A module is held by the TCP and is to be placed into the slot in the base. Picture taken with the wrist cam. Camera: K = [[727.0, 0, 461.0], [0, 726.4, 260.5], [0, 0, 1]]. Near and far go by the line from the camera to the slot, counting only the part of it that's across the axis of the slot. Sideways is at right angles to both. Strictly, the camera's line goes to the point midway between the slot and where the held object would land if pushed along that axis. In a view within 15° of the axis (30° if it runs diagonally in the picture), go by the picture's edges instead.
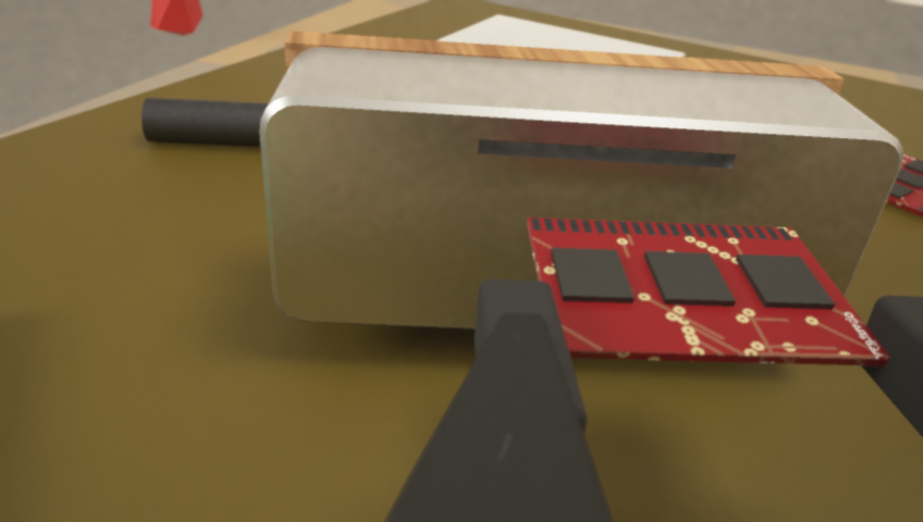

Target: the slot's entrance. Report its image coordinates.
[607, 154]
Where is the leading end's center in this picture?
[660, 226]
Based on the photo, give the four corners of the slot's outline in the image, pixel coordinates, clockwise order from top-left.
[479, 139], [736, 154], [732, 168], [477, 153]
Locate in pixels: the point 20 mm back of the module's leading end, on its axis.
[697, 303]
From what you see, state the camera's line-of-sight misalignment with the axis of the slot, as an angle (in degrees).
27
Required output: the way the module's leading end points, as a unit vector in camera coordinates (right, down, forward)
[-0.04, -0.57, 0.82]
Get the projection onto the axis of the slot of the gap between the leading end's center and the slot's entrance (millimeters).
12.4
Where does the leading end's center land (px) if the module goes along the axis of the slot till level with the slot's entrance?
[642, 191]
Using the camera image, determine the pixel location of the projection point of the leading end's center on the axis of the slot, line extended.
[623, 186]
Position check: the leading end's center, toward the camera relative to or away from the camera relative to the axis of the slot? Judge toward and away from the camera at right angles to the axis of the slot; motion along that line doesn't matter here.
away
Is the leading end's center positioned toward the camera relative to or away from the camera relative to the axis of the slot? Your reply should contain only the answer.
away
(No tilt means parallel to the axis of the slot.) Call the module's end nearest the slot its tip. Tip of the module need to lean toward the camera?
No
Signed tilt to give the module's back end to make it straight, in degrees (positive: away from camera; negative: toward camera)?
-3°
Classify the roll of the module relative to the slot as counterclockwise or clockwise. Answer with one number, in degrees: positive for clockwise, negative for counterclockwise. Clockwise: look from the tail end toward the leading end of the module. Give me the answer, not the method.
0
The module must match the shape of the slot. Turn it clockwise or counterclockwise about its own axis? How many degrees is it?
0°
